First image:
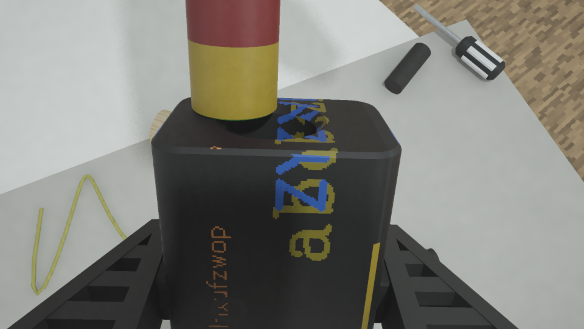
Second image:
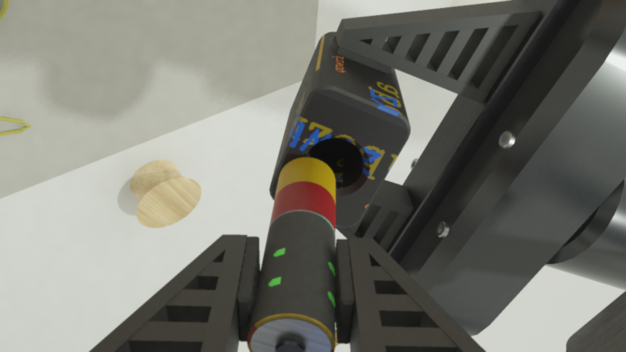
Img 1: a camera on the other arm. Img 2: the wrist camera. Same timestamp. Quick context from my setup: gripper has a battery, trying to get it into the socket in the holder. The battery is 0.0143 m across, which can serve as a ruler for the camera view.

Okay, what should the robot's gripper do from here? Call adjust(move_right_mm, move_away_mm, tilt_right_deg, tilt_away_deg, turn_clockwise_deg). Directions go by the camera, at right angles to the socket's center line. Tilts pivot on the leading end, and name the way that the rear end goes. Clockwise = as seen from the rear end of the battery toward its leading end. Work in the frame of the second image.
adjust(6.4, -4.6, -1, 0, 0)
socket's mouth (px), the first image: [271, 119]
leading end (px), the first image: [234, 107]
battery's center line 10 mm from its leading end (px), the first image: [234, 47]
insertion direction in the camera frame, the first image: [-0.04, 0.91, 0.42]
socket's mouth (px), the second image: [334, 167]
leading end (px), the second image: [307, 181]
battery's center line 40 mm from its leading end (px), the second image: [295, 299]
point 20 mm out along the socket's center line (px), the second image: [331, 215]
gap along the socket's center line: 0.3 mm
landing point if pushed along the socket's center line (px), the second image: [307, 180]
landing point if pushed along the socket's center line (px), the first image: [234, 108]

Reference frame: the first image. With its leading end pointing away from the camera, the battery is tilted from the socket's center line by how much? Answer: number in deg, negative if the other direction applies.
1

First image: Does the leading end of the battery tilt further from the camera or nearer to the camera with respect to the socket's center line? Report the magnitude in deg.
further, 1°
